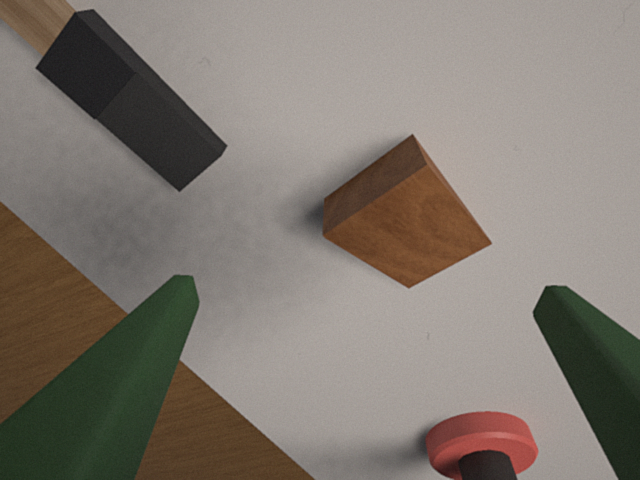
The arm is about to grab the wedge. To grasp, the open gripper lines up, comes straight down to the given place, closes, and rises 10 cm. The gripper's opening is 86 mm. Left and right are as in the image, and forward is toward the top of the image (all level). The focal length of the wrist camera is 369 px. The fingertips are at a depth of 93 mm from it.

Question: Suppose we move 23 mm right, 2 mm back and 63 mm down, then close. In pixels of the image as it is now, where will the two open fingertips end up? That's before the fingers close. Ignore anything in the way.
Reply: [304, 182] and [525, 187]

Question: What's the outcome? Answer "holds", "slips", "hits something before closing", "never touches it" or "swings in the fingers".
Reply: never touches it
